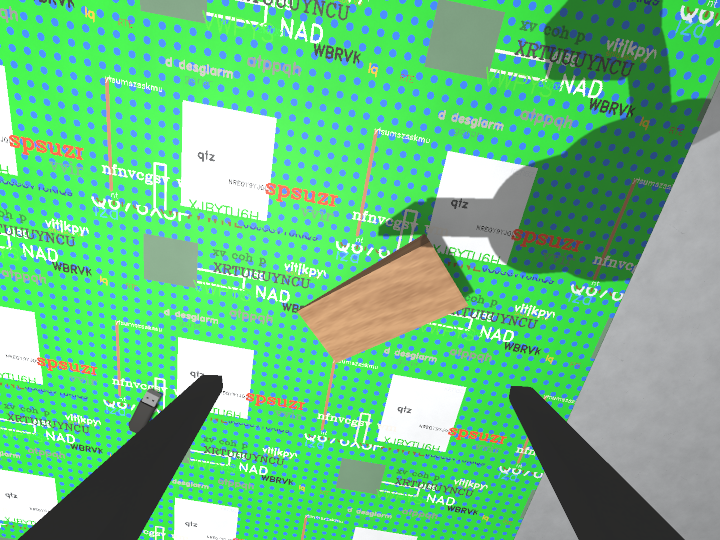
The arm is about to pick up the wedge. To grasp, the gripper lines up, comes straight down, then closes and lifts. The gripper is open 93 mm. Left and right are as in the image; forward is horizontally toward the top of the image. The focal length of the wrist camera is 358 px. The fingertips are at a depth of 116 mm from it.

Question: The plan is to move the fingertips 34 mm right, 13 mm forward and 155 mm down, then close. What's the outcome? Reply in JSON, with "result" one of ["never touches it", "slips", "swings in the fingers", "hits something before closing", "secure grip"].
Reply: {"result": "slips"}
